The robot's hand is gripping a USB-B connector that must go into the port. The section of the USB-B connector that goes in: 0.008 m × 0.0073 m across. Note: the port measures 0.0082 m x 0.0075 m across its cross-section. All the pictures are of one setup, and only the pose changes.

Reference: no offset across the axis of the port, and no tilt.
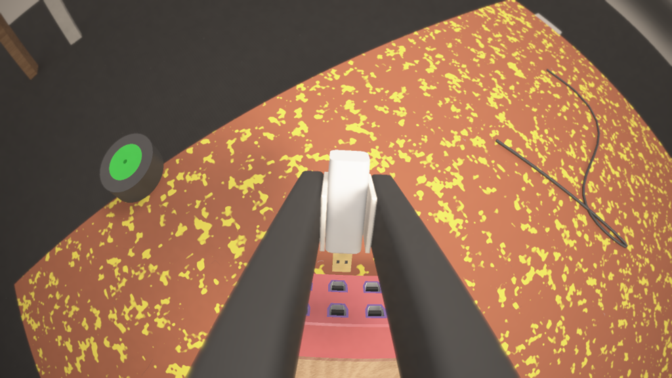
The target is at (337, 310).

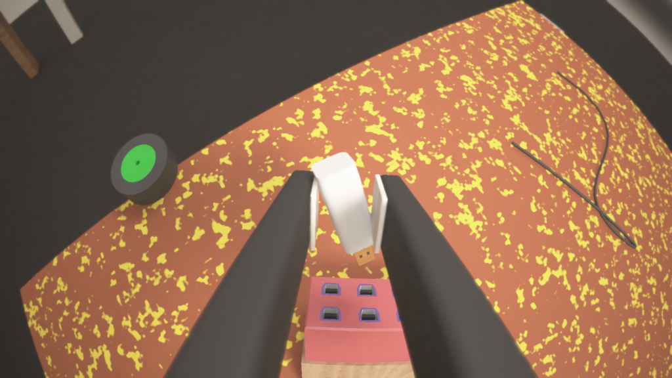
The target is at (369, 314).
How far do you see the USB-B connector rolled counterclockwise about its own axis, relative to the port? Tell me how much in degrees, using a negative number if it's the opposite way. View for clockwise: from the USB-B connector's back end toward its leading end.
17.5
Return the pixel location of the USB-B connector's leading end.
(364, 257)
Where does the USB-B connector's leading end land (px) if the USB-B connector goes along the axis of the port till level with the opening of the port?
(358, 302)
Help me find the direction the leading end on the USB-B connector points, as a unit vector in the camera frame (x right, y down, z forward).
[0.28, 0.78, 0.56]

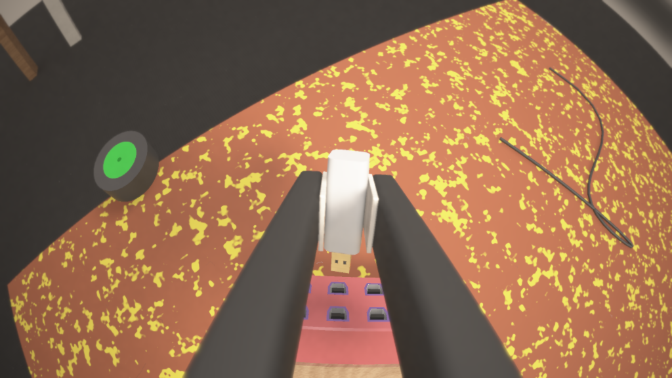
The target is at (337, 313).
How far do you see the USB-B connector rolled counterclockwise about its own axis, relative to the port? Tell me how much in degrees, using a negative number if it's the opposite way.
-10.0
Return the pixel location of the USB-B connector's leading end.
(341, 267)
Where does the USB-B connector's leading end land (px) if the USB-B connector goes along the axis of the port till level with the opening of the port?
(338, 304)
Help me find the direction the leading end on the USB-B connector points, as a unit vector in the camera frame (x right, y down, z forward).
[-0.05, 0.91, 0.40]

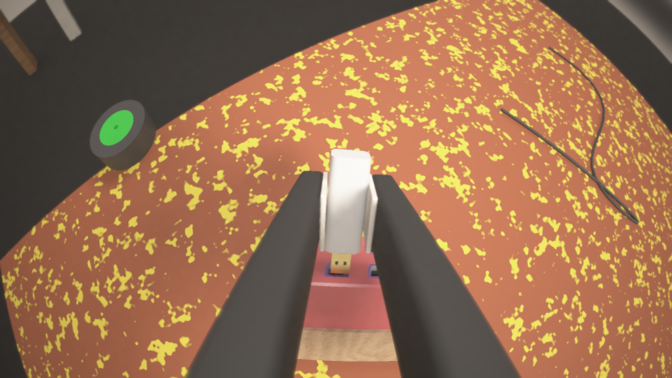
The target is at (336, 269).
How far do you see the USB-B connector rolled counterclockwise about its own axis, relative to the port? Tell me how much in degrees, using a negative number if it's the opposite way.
0.0
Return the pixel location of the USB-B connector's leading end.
(339, 269)
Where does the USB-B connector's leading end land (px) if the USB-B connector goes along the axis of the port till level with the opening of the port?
(339, 269)
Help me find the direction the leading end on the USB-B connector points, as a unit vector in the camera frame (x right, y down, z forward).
[-0.08, 0.93, 0.35]

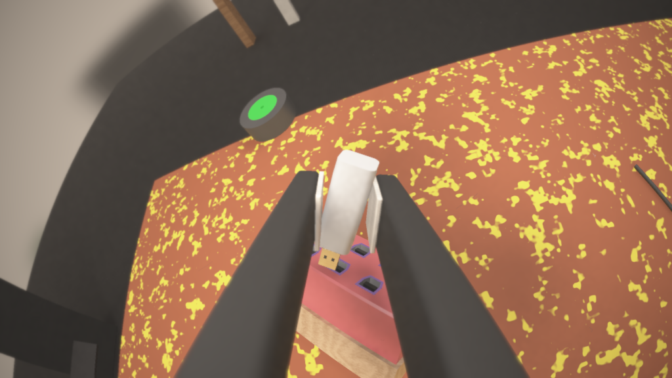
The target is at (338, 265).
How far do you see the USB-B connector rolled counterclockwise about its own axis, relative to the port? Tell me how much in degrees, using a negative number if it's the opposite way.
25.5
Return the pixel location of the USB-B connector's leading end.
(328, 262)
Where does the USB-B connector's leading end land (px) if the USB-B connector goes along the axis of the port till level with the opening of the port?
(328, 271)
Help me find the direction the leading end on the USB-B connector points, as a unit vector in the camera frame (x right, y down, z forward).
[-0.23, 0.85, 0.48]

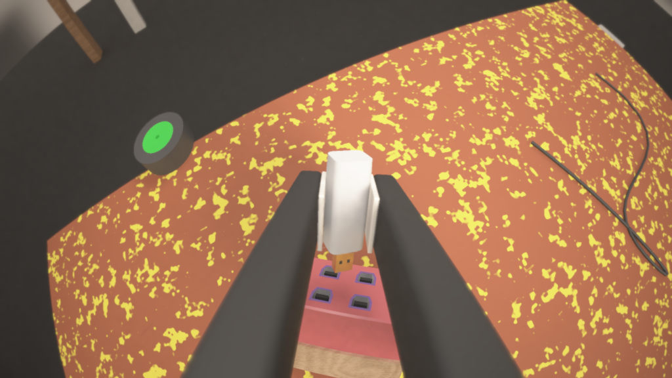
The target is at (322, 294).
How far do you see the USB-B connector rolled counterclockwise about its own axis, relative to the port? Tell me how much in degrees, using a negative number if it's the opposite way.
32.8
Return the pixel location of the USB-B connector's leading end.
(340, 266)
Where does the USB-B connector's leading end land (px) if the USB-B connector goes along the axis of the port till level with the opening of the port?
(338, 296)
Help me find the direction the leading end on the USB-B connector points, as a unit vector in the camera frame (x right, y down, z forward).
[-0.06, 0.91, 0.42]

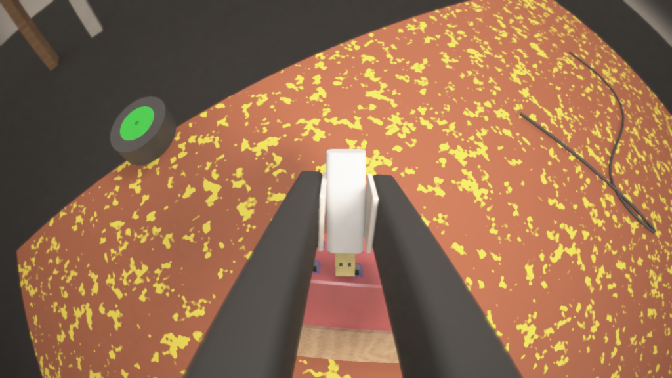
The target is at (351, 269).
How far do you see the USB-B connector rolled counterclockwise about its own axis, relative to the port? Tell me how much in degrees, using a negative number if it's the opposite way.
-0.2
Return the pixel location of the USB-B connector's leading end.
(345, 272)
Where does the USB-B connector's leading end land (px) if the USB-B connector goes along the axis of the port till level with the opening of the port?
(345, 274)
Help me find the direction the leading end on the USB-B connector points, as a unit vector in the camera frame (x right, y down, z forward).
[0.00, 0.97, 0.25]

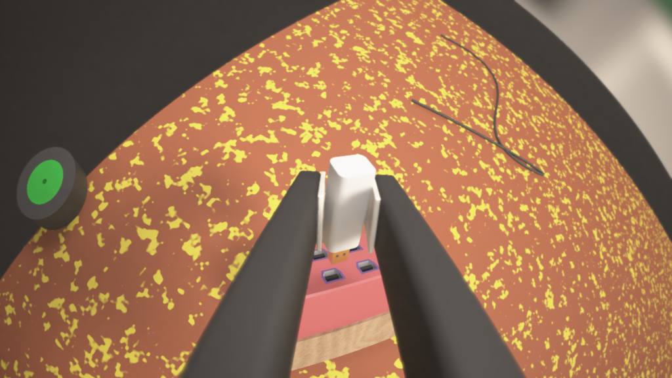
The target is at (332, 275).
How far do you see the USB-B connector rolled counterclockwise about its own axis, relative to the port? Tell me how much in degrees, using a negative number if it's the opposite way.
0.7
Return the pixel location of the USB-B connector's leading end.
(336, 257)
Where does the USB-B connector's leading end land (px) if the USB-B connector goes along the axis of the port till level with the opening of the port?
(335, 275)
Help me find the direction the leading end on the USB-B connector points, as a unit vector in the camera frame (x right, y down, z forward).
[-0.12, 0.78, 0.62]
